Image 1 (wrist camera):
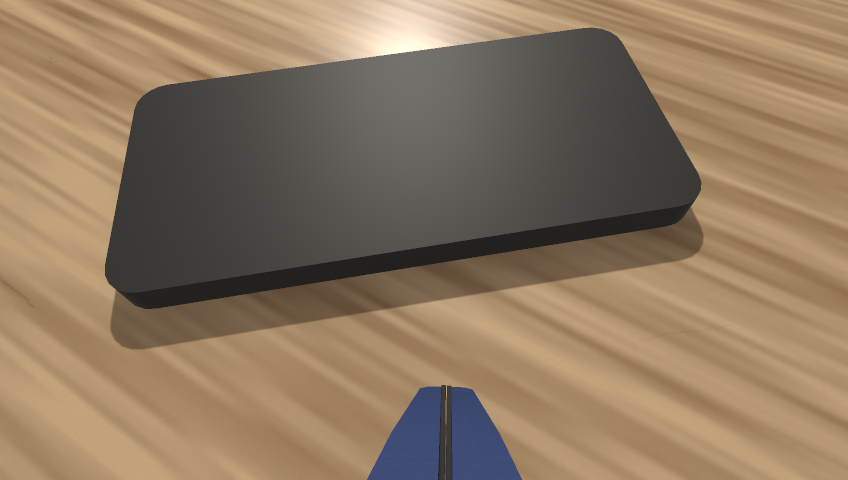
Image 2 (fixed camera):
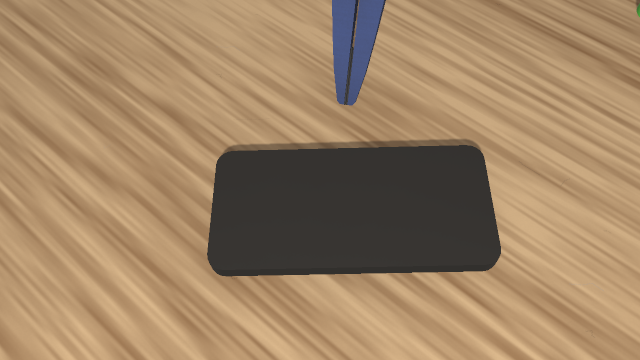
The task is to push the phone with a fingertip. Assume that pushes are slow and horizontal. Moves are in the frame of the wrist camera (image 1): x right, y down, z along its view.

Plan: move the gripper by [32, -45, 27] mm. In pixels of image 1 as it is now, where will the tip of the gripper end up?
[566, 187]

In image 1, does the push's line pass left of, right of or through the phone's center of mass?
Right of it

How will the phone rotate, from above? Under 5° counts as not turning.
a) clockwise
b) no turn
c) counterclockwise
c
